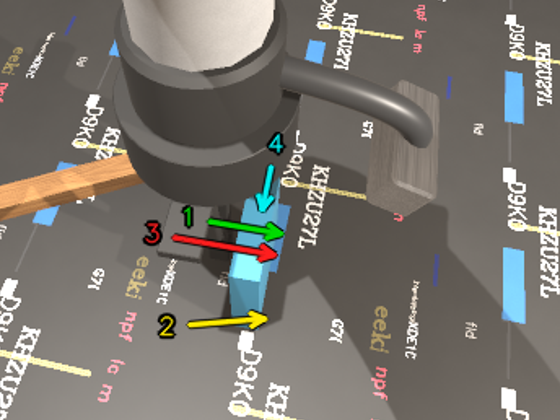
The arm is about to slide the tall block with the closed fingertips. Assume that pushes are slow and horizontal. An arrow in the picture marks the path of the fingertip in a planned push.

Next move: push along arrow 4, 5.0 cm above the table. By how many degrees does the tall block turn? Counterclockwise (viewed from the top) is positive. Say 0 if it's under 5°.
0
